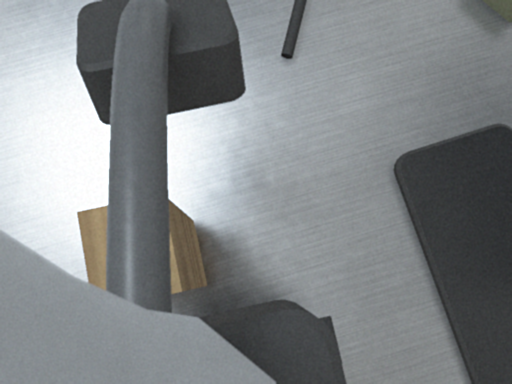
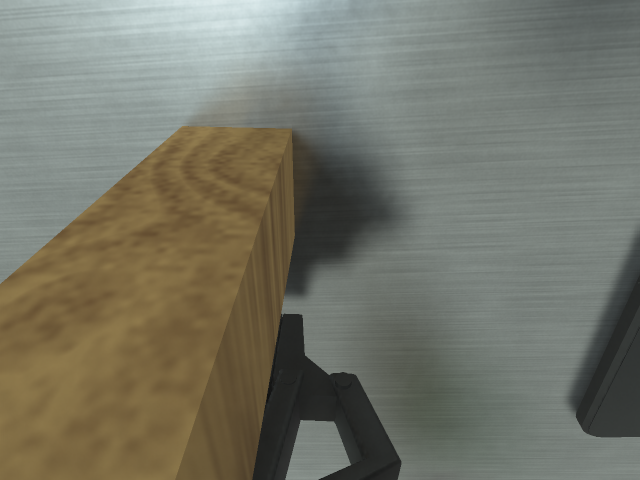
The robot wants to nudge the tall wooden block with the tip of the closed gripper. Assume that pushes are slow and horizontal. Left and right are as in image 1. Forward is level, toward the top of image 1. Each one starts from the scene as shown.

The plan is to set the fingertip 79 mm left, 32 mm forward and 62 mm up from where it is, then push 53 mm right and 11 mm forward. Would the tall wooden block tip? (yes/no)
yes

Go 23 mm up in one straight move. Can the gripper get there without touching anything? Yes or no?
Yes
